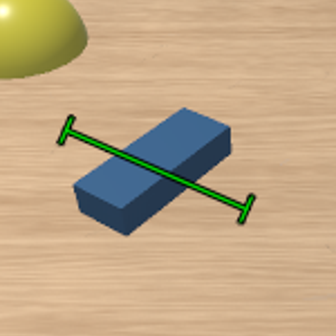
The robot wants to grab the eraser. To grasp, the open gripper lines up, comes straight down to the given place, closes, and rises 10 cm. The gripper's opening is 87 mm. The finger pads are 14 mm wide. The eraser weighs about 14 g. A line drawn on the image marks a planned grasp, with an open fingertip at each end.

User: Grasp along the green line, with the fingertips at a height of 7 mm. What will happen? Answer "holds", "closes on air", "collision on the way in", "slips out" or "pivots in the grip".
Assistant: holds
